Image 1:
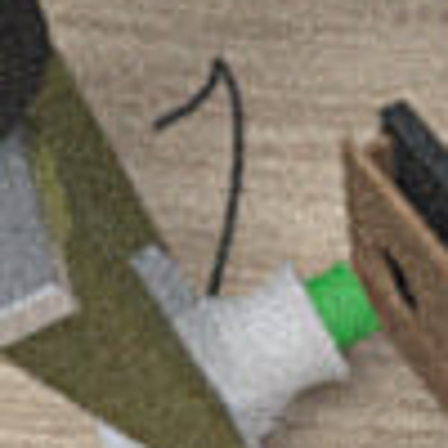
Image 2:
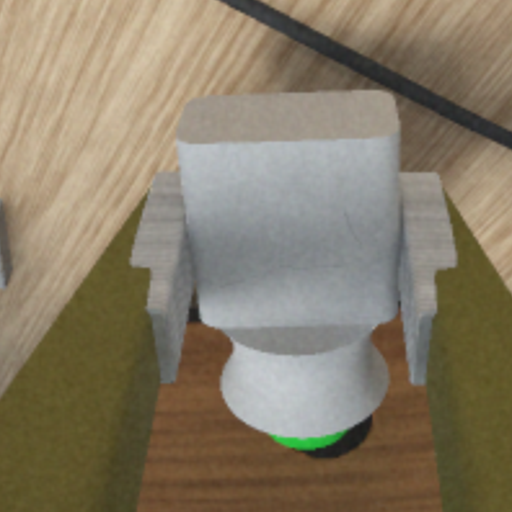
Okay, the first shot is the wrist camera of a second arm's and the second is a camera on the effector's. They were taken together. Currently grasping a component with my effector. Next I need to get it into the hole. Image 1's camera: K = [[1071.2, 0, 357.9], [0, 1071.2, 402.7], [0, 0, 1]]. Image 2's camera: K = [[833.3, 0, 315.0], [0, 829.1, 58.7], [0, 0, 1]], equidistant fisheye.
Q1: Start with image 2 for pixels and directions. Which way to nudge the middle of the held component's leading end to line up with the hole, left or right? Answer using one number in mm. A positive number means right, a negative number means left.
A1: 4.1
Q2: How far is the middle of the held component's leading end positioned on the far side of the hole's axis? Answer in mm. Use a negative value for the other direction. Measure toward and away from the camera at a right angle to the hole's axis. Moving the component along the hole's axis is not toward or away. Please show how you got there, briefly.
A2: Image 2: tip at (307, 416), hole at (326, 417)
Image 1: tip at (363, 294), hole at (395, 283)
Let g be the gap along the axis, d the offset away from image 2's camera, and s the offset to the right in image 2
s ≈ -4.1 mm
In image 2 it looks 1.5 mm out along the axis: 0.5 g + 0.86 d + 0.02 s = 1.5
In image 1 it looks 8.5 mm out along the axis: 0.95 g + 0.19 d + 0.24 s = 8.5
Solving: g = 10.9 mm, d = -4.5 mm
Final answer: -4.5
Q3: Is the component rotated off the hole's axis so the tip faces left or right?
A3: left
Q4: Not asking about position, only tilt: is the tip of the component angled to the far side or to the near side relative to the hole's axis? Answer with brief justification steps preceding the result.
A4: Tip at (307, 416)
50 mm back along its center line: (295, 232)
If it were straight, that would be at (259, 279)
The difference has a component of 40.8 px to the far side
At about 4.09 px/mm, that's 40.8 / 4.09 = 10.0 mm
Its tail end leans asin(10.0 / 50) = 12° that way, so its tip points to the near side
Final answer: near side
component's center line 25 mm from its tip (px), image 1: (278, 341)
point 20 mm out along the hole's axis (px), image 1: (329, 315)
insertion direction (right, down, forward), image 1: [0.87, -0.44, 0.23]
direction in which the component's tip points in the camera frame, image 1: [0.88, -0.48, -0.04]
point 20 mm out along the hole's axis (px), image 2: (312, 373)
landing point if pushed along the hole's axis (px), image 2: (315, 438)
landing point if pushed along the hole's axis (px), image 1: (399, 276)
